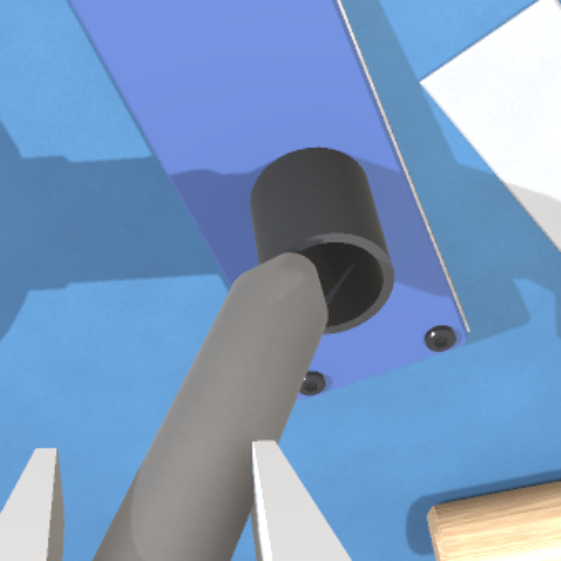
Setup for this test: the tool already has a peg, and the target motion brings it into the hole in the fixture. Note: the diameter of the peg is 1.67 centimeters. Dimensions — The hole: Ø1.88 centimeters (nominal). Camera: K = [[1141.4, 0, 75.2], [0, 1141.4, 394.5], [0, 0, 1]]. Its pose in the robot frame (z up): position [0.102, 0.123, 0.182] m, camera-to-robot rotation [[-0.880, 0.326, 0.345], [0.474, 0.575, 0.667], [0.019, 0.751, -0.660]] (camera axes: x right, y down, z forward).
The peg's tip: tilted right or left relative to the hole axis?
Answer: Right
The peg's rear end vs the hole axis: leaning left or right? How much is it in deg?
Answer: 21° left
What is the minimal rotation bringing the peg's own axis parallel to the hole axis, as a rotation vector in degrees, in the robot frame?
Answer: [-9, -20, -2]
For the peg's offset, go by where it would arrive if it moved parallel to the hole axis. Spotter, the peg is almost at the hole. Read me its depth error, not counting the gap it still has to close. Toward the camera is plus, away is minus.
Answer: +6.0 mm
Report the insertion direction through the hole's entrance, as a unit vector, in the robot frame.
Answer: [0.00, 0.09, -1.00]
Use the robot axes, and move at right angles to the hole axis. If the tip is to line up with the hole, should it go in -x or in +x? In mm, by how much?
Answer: 3.9 mm -x
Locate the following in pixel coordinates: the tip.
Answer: (294, 271)
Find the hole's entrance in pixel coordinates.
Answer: (328, 286)
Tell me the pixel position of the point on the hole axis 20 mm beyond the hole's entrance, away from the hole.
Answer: (344, 363)
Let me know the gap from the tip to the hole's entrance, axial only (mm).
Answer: 1.6
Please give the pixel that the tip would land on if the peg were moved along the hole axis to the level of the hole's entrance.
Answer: (293, 266)
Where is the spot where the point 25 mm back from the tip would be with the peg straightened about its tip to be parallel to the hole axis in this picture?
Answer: (312, 371)
